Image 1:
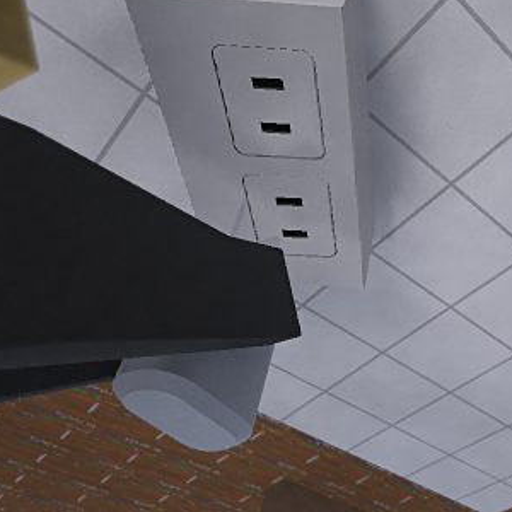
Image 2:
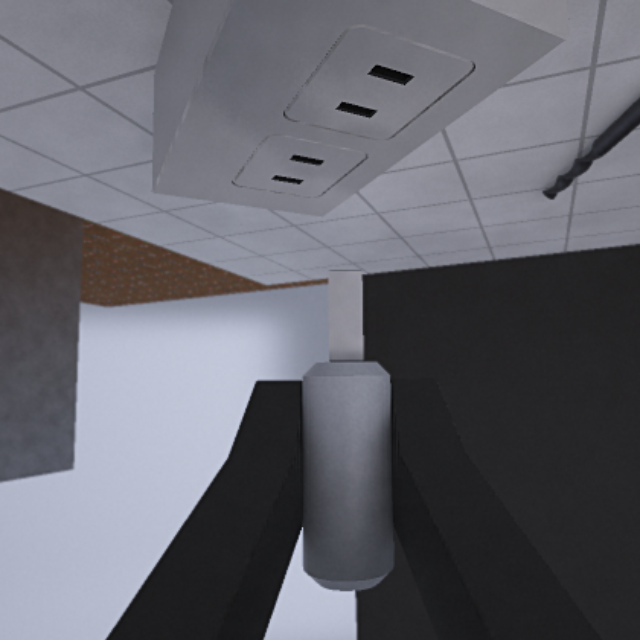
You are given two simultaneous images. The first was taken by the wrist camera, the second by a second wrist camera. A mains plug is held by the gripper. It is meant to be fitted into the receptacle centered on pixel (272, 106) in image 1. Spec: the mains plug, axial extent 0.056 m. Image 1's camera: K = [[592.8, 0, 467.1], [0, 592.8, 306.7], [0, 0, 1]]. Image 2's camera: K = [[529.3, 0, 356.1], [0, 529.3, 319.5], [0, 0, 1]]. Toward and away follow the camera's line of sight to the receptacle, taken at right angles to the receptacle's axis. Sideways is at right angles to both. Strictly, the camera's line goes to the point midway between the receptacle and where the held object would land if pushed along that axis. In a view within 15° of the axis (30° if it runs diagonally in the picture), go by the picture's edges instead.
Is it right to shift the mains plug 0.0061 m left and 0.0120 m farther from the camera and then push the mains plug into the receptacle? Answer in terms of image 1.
Not yet. That move goes the wrong way. Tilt the mains plug's tail end 2 degrees closer to the camera, pivoting on its tip. Turn it 27 degrees clockwise, as seen from its tail end. Move the mains plug 0.0061 m left and 0.0120 m closer to the camera. Then slide it straight in.
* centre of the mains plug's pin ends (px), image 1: (252, 222)
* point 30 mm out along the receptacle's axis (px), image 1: (243, 171)
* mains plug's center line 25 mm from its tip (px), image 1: (225, 298)
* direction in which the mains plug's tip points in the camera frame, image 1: [0.00, -0.76, 0.65]
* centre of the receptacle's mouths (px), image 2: (372, 93)
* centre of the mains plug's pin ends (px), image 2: (344, 276)
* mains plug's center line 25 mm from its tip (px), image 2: (346, 402)
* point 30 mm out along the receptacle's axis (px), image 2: (379, 250)
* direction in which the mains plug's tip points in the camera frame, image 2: [-0.01, -0.99, 0.10]
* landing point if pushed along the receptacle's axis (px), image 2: (340, 126)
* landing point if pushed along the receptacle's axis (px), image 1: (279, 151)
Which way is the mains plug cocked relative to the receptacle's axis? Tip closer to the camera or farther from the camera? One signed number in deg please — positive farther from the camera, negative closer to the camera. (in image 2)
-2
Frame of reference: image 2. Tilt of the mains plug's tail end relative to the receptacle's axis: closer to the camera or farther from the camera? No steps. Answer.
farther
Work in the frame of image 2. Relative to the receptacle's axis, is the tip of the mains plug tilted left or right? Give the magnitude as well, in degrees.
1 degree right
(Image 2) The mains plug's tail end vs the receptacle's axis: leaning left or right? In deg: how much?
1 degree left
